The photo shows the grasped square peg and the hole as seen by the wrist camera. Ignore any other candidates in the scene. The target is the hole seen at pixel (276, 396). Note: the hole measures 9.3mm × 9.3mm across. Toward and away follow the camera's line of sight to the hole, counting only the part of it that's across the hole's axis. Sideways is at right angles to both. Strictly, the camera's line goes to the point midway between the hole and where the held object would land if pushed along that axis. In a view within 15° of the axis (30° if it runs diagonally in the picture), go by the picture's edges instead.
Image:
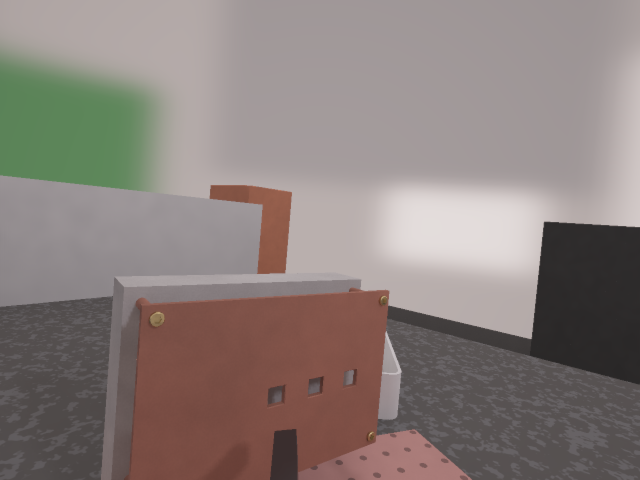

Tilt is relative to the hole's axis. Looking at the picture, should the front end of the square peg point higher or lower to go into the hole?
lower
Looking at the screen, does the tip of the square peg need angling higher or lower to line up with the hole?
Lower
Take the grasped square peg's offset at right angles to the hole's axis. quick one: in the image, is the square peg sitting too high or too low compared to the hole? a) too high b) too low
b
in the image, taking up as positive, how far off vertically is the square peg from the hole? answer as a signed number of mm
-10.8 mm
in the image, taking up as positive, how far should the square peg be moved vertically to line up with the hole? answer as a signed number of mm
+10.8 mm
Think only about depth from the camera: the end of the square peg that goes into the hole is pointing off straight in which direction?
Away from the camera
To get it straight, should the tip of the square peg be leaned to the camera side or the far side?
Lean it 26° to the camera side.
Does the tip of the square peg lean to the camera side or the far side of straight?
It leans to the far side, by 26°.
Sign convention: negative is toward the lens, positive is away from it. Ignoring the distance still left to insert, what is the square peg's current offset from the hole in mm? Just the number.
-4.8
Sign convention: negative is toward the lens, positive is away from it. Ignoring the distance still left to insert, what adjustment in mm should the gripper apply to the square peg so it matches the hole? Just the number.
4.8
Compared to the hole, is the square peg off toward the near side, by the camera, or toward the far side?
Toward the near side, 4.8 mm.
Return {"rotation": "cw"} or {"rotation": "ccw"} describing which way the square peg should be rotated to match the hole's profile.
{"rotation": "cw"}
